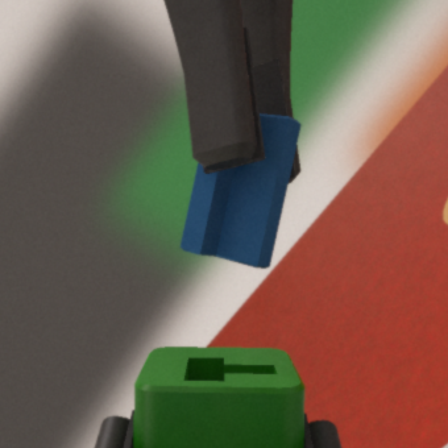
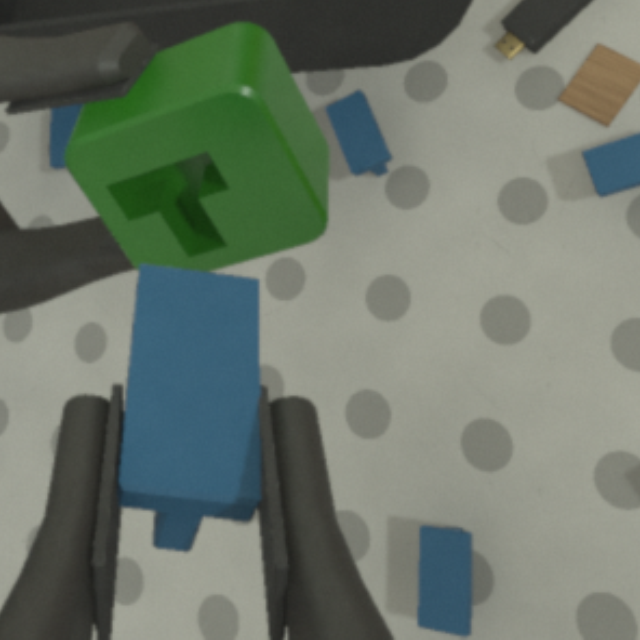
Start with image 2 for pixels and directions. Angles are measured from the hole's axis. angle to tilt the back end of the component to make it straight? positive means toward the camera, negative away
+10°

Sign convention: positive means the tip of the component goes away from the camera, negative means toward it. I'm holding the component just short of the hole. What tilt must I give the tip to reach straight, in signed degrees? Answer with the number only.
10

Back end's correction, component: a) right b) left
b

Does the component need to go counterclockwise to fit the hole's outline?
Yes

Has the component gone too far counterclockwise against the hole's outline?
No

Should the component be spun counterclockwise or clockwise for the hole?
Counterclockwise

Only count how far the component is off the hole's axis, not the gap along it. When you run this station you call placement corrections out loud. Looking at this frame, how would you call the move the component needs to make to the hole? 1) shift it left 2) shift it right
1

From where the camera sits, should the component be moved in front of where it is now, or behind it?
behind

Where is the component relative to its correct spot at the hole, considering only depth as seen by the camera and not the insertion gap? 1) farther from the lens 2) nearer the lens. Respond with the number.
2
